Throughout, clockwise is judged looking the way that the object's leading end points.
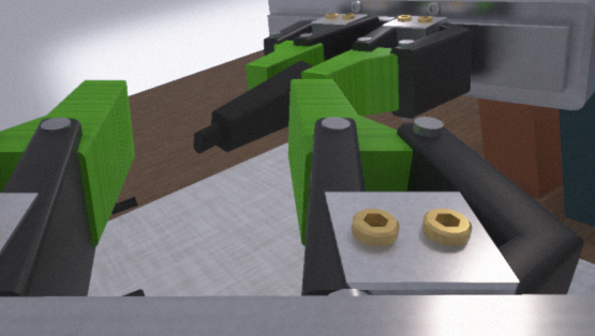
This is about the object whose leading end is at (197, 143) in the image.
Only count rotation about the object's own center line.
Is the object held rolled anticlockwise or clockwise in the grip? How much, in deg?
Anticlockwise, 17.1°
